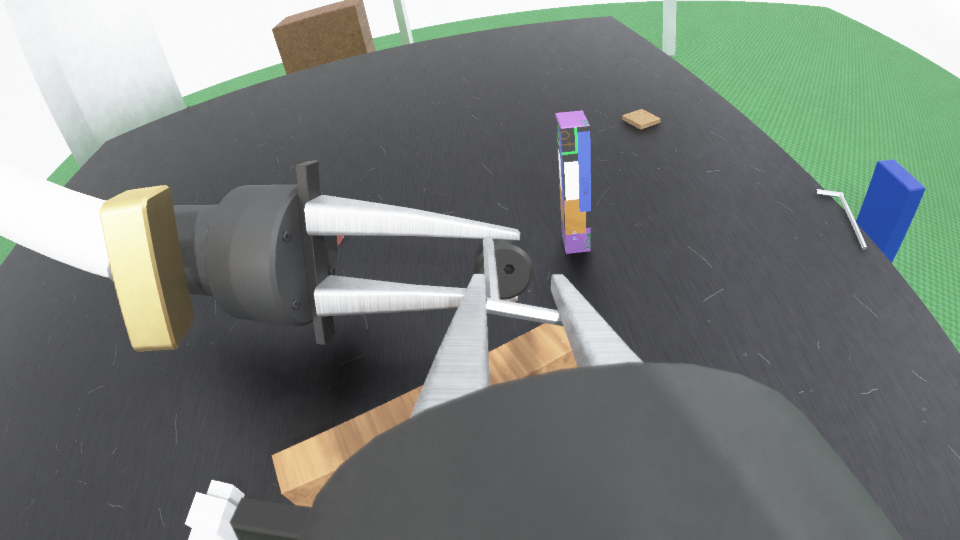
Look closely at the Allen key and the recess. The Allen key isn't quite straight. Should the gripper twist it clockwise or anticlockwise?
anticlockwise
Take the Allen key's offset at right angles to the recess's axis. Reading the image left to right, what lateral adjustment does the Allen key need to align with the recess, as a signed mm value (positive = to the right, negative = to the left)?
+7.1 mm
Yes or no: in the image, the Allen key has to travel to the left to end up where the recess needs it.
No
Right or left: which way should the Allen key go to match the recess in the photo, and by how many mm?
Right, 7.1 mm
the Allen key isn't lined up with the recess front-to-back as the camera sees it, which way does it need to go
back, away from the camera
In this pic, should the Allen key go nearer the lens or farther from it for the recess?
Farther
